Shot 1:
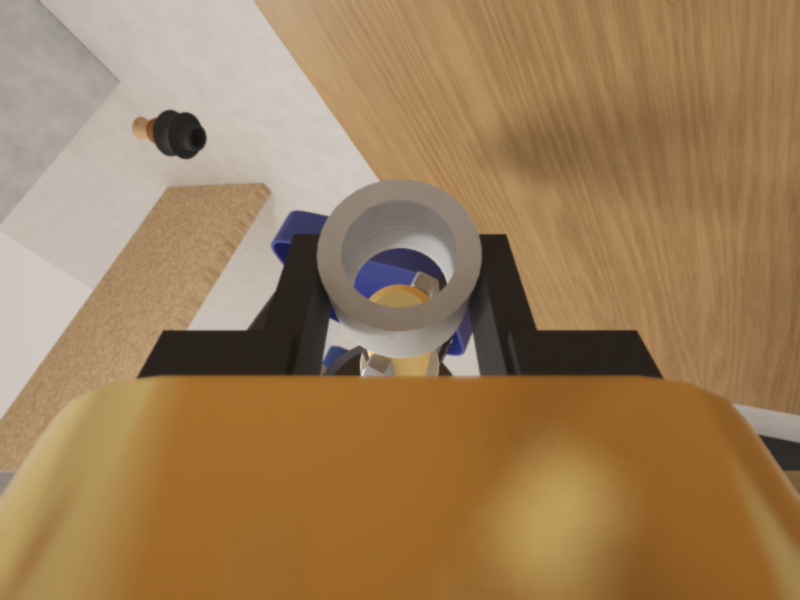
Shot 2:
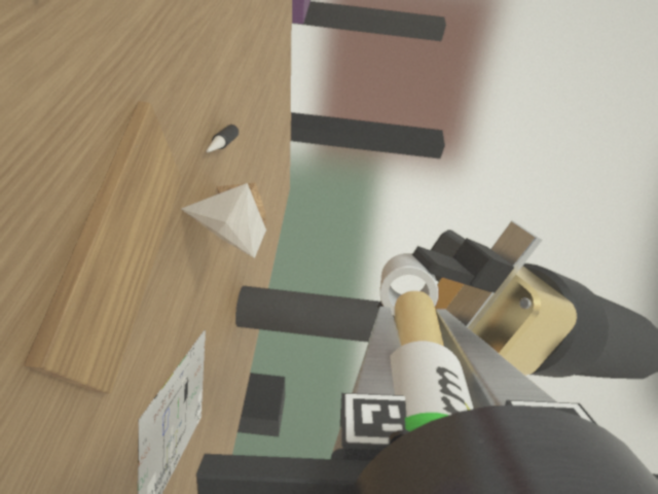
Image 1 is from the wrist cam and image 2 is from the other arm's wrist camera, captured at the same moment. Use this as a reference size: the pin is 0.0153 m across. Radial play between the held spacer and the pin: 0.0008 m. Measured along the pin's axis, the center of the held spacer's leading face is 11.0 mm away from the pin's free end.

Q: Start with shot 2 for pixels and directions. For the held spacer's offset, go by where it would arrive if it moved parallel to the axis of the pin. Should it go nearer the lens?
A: No
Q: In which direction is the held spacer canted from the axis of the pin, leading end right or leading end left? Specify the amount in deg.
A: 0°
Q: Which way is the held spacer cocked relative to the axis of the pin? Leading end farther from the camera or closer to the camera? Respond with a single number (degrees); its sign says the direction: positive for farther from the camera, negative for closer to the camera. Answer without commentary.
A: 0
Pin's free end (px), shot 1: (399, 318)
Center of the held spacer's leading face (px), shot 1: (400, 291)
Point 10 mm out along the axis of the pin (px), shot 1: (399, 302)
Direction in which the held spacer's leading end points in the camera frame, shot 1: [0.01, 0.31, 0.95]
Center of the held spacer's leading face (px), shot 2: (408, 293)
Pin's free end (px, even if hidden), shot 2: (413, 306)
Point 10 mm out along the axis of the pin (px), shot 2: (412, 296)
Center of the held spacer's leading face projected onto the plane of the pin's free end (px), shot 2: (409, 304)
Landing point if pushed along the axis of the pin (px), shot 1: (400, 309)
